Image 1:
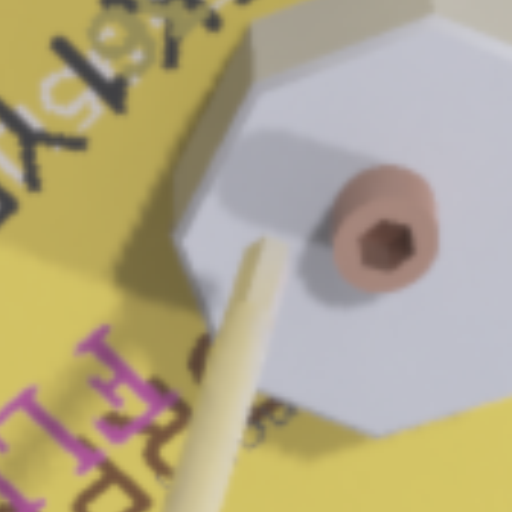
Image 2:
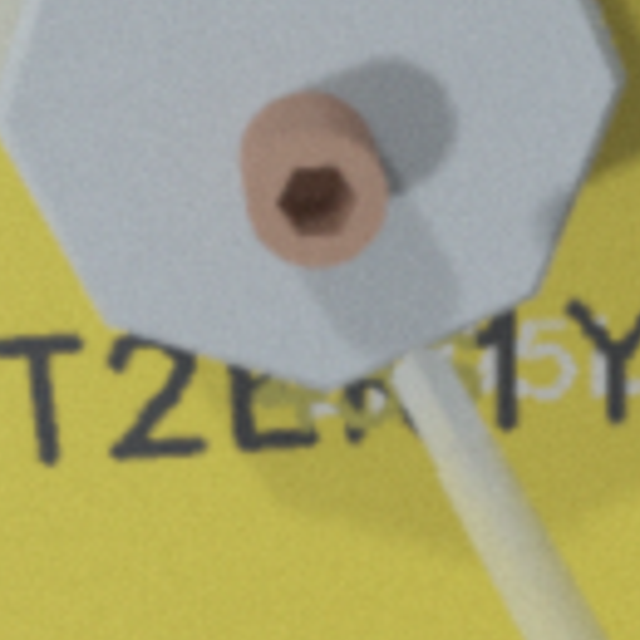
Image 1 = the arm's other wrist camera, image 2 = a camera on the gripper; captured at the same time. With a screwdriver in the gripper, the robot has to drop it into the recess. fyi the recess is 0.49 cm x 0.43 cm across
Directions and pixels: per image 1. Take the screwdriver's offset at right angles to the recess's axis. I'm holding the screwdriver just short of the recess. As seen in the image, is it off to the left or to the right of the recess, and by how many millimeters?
To the left, 9.1 mm
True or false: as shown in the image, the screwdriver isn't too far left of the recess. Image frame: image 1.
False
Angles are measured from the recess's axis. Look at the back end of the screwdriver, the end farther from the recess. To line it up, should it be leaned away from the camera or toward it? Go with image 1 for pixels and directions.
Toward it
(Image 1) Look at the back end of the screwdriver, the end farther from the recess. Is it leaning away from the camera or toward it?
Away
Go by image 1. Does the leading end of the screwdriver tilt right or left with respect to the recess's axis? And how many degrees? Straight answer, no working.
10° right
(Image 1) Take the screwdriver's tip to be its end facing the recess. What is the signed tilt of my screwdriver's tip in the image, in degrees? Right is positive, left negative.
10°
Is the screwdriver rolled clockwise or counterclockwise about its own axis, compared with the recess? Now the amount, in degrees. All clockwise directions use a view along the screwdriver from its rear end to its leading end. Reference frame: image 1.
6° clockwise
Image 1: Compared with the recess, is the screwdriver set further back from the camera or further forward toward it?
Further forward
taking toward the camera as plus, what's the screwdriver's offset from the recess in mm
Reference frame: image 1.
+3.7 mm
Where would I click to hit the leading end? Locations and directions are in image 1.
(268, 255)
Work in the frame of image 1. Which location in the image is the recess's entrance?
(386, 246)
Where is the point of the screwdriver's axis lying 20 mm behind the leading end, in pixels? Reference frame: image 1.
(224, 398)
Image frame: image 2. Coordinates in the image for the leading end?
(422, 374)
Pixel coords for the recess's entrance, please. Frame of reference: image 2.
(317, 201)
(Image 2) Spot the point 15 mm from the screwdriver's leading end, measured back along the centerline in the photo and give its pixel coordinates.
(496, 510)
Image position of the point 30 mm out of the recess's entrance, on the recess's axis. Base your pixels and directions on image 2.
(371, 448)
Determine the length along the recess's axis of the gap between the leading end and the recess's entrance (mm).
6.1
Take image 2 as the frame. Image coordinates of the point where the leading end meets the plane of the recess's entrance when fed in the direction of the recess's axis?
(410, 327)
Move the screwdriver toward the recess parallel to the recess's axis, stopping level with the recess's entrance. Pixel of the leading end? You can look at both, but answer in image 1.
(267, 220)
